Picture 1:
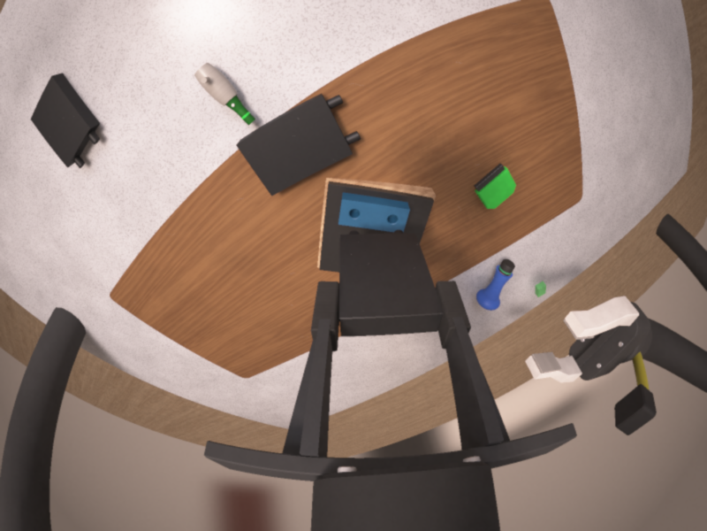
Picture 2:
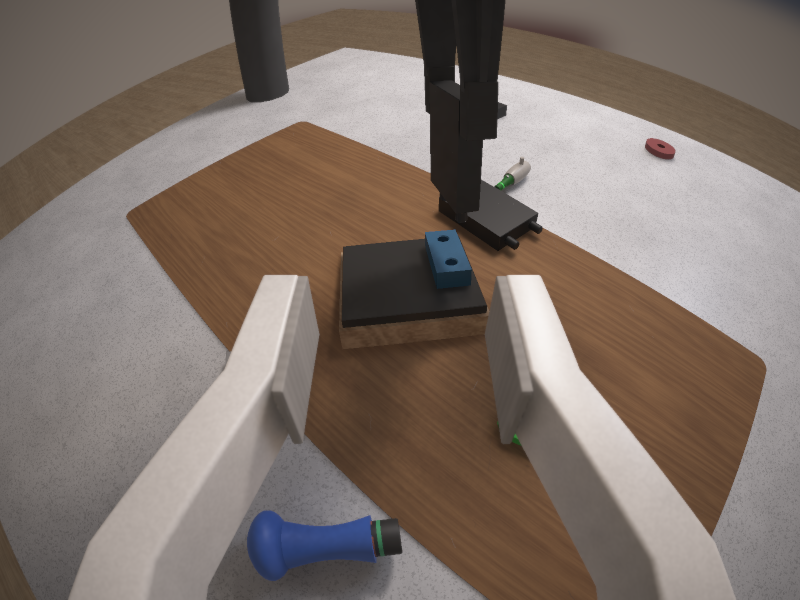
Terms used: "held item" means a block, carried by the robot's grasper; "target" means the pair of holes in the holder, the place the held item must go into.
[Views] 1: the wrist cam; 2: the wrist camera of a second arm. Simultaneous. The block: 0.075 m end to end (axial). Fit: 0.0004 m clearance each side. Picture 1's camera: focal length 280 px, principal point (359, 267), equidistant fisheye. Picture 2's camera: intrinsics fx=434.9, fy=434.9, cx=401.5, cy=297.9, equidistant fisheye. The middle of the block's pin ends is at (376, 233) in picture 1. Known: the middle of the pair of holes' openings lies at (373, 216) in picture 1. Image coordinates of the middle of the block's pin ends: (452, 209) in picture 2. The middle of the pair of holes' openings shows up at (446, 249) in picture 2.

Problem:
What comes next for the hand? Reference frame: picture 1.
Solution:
Swing the block's rear end 3° left, pivoting on its tip. Twist it 9° clockwise, as seen from its rear end. Move the block 0.7 mm left and 3.6 mm to the far side. Then push it straight in.
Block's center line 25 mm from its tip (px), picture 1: (380, 257)
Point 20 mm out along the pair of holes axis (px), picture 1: (375, 231)
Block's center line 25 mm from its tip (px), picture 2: (453, 171)
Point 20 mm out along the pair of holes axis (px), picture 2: (446, 222)
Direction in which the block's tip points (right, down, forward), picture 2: [0.04, 0.76, 0.65]
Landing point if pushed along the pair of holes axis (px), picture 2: (452, 248)
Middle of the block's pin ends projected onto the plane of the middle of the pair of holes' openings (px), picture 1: (374, 212)
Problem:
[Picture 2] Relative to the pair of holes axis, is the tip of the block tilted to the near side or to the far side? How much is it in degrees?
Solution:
3° to the far side
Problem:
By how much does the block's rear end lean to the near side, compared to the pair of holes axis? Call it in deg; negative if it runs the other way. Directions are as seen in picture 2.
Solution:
3
